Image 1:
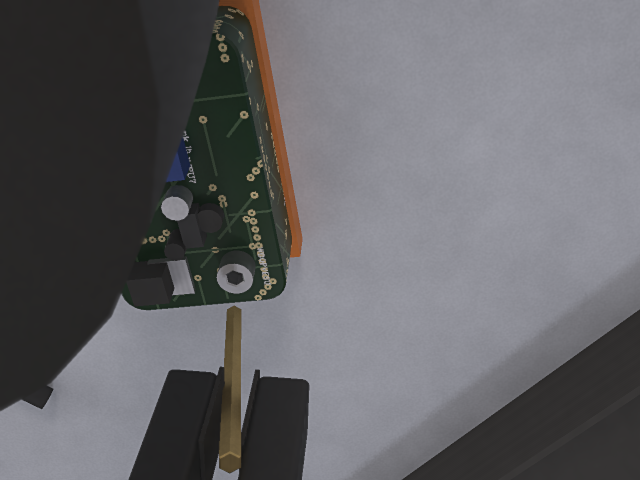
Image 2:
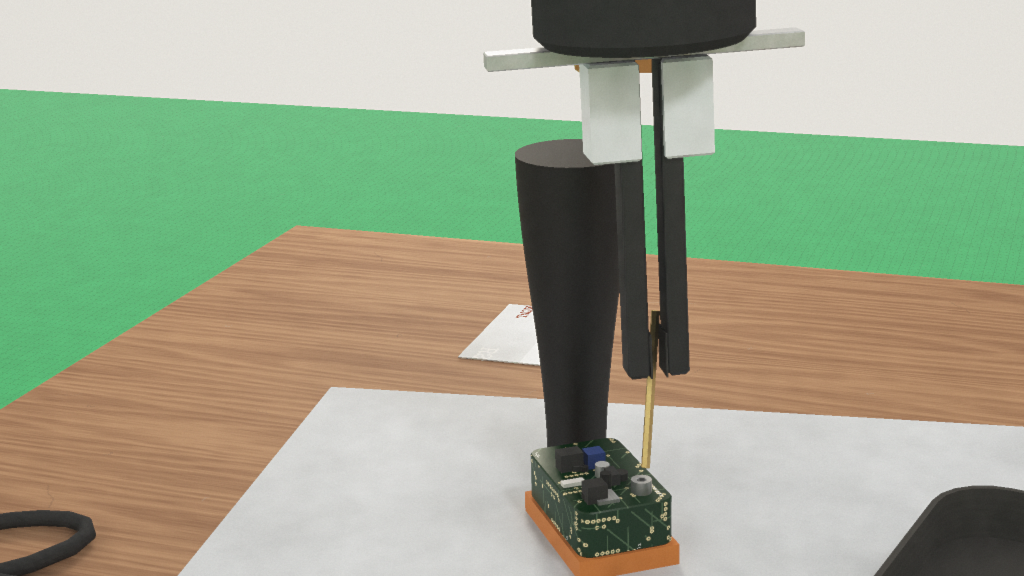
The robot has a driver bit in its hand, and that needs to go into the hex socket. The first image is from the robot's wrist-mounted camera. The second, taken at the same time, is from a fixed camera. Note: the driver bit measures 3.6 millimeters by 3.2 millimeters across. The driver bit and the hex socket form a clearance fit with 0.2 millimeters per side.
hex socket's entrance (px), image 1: x=234, y=278
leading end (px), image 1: x=234, y=312
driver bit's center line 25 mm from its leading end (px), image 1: x=232, y=359
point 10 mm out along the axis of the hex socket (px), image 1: x=228, y=305
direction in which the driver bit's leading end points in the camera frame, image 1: [-0.09, -0.26, 0.96]
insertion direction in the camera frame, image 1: [0.05, -0.53, 0.84]
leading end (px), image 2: x=645, y=467
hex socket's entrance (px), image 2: x=641, y=479
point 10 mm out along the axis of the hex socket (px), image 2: x=641, y=456
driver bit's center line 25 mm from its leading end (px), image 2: x=649, y=404
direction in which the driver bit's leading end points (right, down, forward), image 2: [-0.06, 1.00, 0.01]
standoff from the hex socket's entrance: 6.8 mm
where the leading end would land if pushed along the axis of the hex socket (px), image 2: x=645, y=483
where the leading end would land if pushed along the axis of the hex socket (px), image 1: x=238, y=294
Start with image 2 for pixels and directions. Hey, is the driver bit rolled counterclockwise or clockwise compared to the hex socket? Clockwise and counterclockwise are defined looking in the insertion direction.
clockwise
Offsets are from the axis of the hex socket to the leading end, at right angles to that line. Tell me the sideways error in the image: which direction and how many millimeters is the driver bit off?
Right, 1.6 mm
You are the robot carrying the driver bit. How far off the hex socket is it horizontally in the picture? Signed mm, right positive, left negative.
+1.6 mm
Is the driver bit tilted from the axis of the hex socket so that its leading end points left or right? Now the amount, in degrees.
4° left
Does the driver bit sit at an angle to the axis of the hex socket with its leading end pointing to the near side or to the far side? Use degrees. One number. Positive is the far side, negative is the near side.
-18
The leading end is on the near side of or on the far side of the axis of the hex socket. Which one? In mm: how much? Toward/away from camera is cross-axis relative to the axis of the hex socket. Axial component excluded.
4.1 mm to the near side
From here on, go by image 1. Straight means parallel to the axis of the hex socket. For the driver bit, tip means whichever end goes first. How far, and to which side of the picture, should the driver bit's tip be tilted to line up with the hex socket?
4° to the right
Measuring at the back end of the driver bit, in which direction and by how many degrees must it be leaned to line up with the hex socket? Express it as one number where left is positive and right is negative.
+4°
